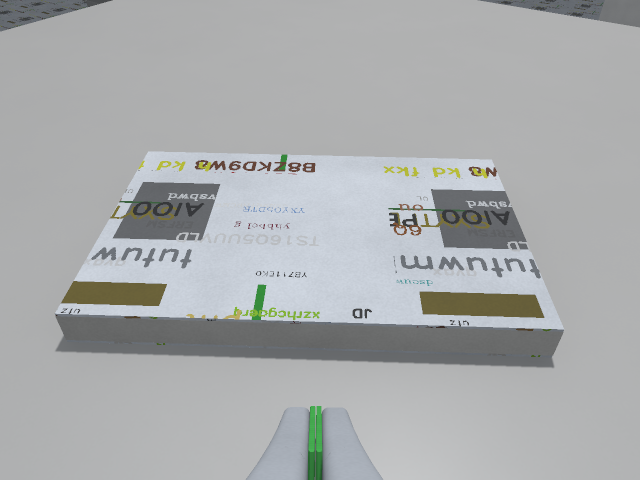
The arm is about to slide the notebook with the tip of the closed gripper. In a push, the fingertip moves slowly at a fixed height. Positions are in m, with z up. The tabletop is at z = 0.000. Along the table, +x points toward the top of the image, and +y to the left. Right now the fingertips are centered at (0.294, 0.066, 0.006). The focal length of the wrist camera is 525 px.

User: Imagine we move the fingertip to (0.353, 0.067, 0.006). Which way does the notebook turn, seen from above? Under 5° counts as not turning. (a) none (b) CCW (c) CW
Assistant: a

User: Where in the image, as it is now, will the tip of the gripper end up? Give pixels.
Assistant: (314, 262)

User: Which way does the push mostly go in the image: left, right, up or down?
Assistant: up
